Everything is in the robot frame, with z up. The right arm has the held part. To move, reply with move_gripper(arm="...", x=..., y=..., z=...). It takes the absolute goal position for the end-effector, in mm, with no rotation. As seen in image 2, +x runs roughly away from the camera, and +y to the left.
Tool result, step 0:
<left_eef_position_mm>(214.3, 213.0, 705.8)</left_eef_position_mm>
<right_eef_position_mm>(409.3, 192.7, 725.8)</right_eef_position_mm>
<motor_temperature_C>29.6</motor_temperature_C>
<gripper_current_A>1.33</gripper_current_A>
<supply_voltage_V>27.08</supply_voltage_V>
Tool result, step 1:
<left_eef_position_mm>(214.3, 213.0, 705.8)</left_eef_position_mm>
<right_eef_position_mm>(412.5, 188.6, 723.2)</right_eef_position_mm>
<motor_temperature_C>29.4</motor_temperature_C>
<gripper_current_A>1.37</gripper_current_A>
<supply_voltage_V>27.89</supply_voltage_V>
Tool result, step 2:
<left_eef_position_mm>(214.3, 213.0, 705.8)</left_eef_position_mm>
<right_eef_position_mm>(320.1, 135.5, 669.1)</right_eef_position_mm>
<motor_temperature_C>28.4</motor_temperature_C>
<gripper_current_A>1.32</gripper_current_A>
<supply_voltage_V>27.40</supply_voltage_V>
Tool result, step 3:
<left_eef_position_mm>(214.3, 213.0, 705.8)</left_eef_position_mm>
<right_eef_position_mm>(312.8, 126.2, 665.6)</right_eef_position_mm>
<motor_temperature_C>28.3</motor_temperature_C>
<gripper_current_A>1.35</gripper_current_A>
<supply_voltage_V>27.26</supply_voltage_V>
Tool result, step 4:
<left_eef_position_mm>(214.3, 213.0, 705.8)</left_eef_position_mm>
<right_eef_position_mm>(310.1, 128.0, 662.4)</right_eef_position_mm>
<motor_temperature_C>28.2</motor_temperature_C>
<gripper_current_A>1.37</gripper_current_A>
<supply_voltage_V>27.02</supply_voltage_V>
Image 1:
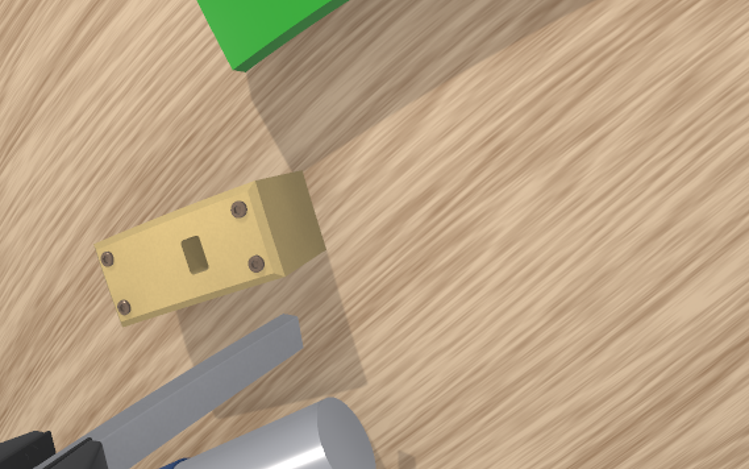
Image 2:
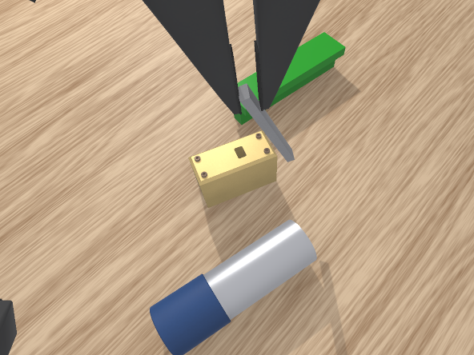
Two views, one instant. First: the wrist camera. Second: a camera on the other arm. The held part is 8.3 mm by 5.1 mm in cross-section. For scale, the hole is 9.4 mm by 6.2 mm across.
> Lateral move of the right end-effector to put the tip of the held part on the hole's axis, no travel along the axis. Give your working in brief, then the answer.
Now at (310.1, 128.0, 662.4)
Move by (14.4, 31.8, 0.0)
x: 310.1 + 14.4 = 324.5
y: 128.0 + 31.8 = 159.8
z: 662.4 + 0.0 = 662.4
Answer: move_gripper(arm="right", x=324.5, y=159.8, z=662.4)

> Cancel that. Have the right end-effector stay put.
move_gripper(arm="right", x=310.1, y=128.0, z=662.4)
